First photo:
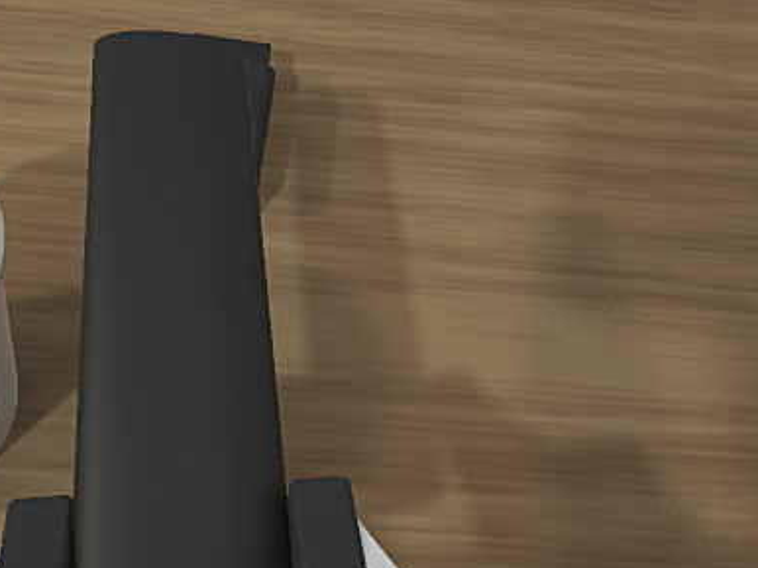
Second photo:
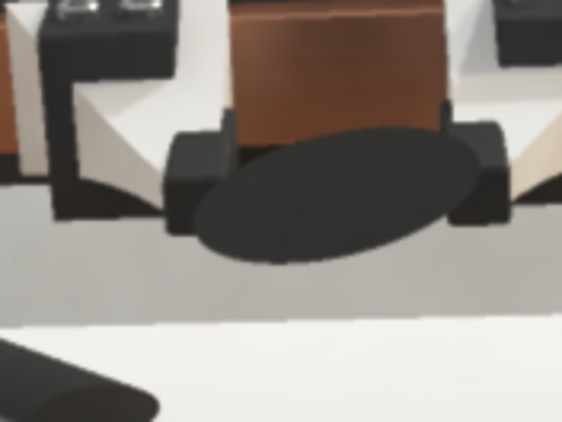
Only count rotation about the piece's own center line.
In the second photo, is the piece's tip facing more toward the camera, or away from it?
toward

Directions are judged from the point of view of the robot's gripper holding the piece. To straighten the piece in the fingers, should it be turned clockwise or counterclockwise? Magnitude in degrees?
11° counterclockwise

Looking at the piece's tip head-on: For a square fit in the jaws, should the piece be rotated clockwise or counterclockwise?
clockwise
